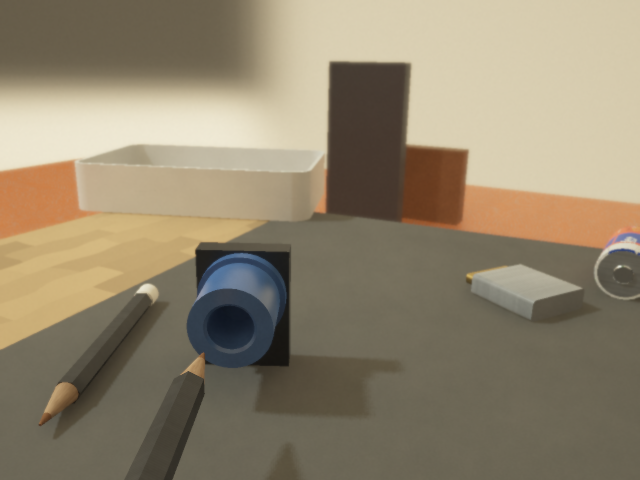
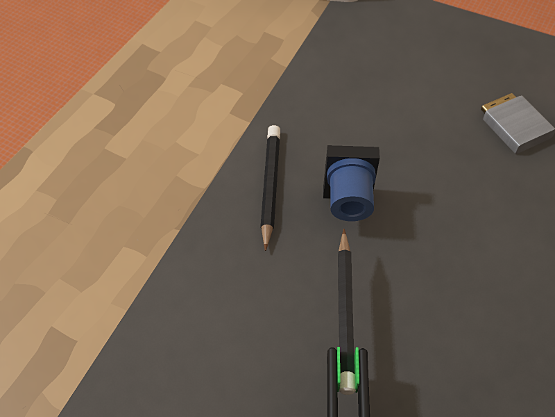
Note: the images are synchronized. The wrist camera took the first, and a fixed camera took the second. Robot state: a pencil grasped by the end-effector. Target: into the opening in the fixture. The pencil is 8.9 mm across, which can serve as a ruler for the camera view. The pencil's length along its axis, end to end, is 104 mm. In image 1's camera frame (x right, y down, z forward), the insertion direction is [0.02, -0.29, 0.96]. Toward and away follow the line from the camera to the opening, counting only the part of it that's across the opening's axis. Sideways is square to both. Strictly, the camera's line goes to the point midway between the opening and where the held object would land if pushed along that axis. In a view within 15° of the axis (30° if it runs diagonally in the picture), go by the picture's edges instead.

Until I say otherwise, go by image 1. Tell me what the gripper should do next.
Shift the pencil 4.6 mm to the right and 3.0 mm nearer to the camera. Then guide it straight in.
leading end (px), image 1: (203, 354)
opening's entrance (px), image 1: (230, 329)
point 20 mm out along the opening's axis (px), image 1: (218, 360)
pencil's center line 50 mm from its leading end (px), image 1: (153, 470)
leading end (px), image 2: (343, 229)
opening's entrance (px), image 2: (352, 209)
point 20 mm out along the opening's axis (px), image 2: (353, 236)
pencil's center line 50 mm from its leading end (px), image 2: (345, 301)
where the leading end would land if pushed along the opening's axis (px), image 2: (343, 209)
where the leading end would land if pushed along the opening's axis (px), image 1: (213, 331)
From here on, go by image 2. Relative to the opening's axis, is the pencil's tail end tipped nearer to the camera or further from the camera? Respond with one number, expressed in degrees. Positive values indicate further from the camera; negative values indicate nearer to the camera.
0
